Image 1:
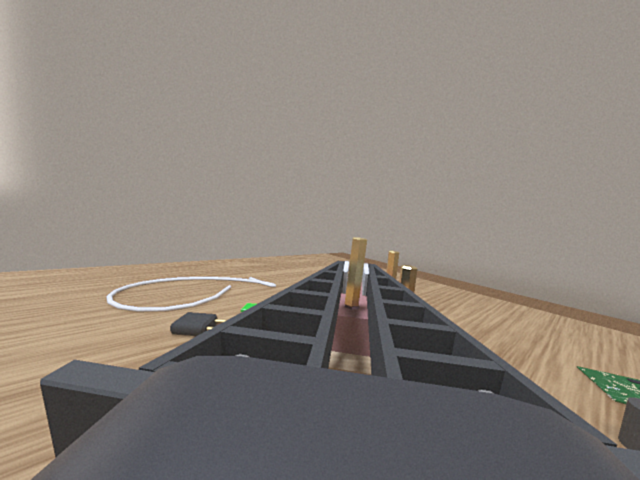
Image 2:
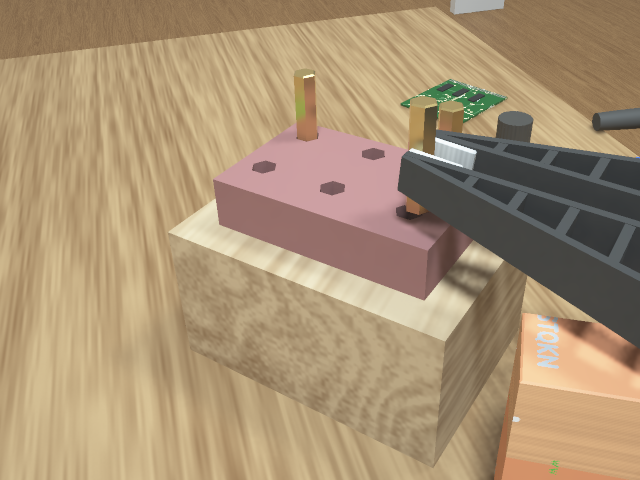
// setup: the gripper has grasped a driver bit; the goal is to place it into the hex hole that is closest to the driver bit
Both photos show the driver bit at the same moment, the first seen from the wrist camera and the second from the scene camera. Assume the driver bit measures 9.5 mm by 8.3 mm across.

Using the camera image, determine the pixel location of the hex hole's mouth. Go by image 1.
(352, 306)
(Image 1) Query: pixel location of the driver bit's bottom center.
(351, 304)
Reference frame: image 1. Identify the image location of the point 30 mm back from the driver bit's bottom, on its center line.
(357, 254)
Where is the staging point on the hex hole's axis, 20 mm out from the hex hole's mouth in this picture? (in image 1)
(355, 274)
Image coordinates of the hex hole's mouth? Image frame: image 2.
(409, 211)
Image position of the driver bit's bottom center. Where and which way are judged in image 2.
(417, 209)
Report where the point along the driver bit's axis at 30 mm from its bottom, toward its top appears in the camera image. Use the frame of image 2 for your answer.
(422, 128)
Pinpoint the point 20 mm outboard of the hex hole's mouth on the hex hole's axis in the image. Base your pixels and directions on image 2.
(411, 161)
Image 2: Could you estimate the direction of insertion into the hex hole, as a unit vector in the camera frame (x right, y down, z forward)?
[0.03, 0.81, 0.58]
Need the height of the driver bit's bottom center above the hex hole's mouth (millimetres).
3 mm
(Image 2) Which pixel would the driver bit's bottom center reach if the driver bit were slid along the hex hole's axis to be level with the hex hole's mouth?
(417, 215)
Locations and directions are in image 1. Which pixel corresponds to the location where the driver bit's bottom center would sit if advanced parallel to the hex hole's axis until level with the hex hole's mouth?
(351, 308)
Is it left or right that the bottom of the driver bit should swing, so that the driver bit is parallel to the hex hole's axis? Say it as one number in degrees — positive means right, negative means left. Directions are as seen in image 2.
0
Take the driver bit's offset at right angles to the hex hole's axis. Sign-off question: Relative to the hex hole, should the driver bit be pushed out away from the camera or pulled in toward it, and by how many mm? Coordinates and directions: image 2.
Out away from the camera, 2 mm
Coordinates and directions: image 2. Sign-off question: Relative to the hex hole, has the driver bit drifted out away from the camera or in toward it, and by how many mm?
In toward the camera, 2 mm
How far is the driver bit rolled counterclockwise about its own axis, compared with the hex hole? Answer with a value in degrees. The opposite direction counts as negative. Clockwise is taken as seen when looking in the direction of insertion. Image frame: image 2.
1
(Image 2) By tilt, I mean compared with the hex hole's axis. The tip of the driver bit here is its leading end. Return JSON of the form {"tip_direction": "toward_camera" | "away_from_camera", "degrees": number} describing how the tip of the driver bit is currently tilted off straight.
{"tip_direction": "toward_camera", "degrees": 2}
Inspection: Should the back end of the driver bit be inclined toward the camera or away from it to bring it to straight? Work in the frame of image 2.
The back end should be inclined 2° toward the camera.
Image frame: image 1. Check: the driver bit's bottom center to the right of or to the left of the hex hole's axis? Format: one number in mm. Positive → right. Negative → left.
-1
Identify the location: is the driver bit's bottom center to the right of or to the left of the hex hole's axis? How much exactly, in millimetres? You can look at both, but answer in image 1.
Left, 1 mm
